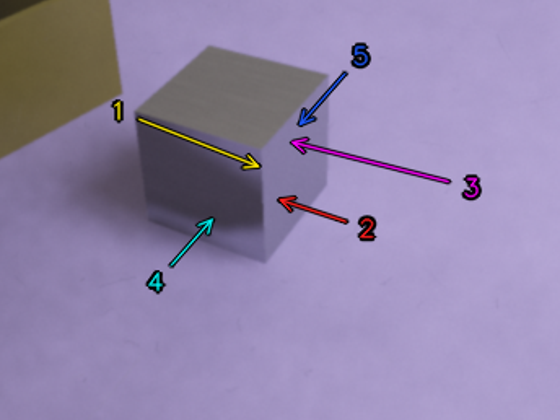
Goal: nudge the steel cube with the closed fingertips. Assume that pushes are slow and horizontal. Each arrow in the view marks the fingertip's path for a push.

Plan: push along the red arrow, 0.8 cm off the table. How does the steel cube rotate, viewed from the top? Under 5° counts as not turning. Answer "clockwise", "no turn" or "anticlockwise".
no turn
